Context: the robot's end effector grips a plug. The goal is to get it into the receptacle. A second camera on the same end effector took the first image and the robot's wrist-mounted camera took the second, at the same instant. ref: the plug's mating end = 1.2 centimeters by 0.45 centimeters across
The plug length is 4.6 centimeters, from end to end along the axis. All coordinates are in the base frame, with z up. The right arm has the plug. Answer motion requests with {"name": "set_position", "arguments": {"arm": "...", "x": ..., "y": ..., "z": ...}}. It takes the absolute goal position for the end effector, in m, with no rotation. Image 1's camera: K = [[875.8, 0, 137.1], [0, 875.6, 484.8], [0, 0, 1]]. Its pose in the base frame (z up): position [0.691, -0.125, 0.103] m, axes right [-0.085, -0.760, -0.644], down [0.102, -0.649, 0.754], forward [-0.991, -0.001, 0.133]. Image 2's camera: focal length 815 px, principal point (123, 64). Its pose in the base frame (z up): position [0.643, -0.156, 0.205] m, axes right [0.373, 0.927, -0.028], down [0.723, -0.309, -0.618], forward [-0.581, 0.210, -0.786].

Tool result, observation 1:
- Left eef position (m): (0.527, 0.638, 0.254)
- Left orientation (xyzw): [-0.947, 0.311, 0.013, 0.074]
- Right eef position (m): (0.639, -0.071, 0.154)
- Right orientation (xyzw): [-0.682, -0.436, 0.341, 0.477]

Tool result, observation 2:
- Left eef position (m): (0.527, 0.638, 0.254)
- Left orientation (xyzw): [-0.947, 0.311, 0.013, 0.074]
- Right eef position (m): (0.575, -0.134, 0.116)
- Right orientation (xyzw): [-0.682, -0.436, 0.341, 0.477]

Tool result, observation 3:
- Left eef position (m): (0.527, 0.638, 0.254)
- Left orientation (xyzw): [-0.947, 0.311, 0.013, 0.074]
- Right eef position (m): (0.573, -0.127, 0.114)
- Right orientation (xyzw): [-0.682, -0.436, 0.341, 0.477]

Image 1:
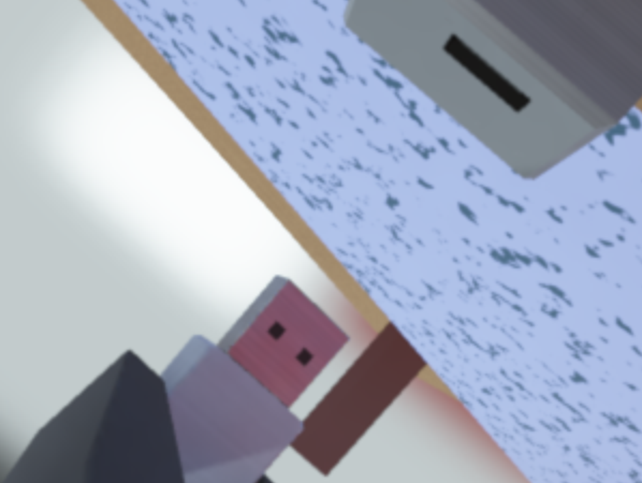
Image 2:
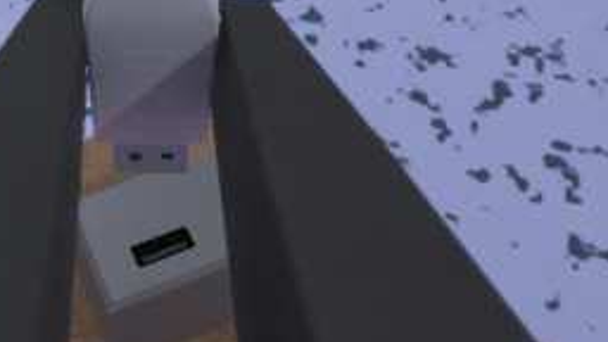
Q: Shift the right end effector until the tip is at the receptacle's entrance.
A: {"name": "set_position", "arguments": {"arm": "right", "x": 0.573, "y": -0.124, "z": 0.080}}

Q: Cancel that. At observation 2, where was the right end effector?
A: (0.575, -0.134, 0.116)
